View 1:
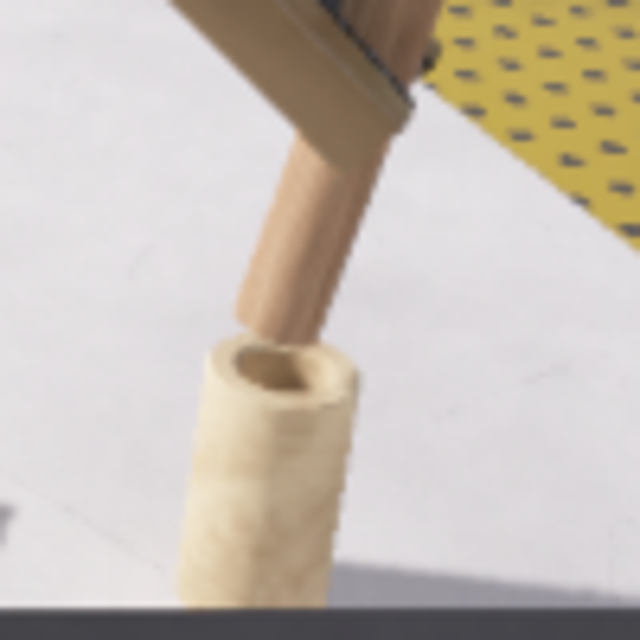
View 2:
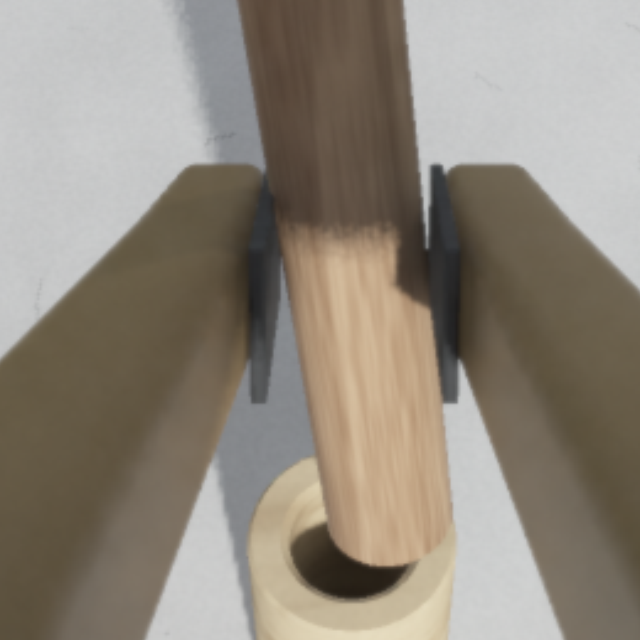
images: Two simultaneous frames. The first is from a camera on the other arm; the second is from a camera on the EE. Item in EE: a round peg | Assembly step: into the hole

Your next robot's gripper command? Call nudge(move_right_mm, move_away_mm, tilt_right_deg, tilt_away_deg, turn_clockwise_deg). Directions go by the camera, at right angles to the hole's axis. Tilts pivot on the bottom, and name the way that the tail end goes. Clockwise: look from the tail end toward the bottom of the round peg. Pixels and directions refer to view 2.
nudge(-3.4, 1.3, 6, -10, 0)
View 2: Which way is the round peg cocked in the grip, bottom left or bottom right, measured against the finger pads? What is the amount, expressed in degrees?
5° right
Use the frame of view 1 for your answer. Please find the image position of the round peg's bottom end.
(275, 324)
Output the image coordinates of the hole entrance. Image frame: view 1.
(284, 367)
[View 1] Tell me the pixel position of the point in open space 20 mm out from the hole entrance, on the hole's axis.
(307, 221)
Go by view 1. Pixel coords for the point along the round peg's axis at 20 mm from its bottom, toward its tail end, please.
(329, 177)
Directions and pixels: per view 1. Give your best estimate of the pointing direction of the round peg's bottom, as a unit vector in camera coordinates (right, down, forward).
[-0.32, 0.91, 0.25]
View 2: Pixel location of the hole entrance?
(351, 537)
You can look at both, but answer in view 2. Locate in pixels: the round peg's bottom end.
(389, 514)
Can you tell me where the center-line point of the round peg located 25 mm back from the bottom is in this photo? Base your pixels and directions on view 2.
(363, 320)
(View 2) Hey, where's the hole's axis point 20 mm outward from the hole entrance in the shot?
(351, 427)
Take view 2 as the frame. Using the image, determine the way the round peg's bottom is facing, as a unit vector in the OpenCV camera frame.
[0.10, 0.71, 0.70]
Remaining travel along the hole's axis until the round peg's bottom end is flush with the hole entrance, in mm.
7.3 mm
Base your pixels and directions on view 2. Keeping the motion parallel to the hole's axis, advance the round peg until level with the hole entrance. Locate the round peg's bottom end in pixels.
(388, 551)
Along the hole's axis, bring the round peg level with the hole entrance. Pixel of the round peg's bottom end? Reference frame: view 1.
(267, 377)
